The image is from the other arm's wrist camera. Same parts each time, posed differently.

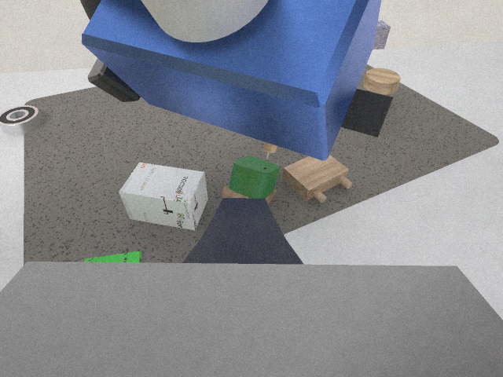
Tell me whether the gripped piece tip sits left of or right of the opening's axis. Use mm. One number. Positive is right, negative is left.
0.0
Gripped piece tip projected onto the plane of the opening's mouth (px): (265, 168)

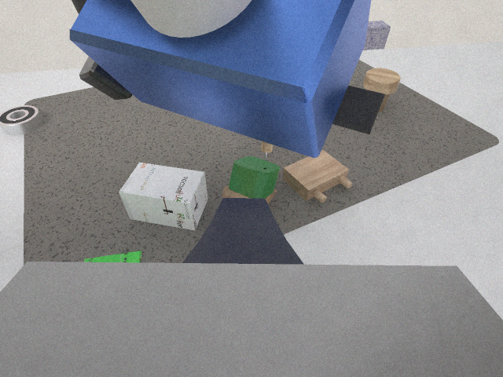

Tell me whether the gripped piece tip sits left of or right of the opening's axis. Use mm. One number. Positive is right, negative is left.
-1.5
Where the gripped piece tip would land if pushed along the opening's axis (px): (263, 167)

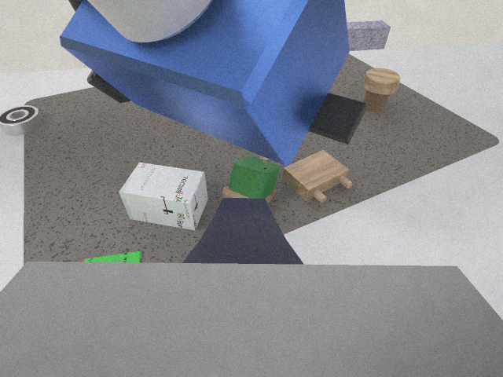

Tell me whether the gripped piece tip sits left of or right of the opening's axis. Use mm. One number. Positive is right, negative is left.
-1.2
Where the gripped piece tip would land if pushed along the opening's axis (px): (263, 169)
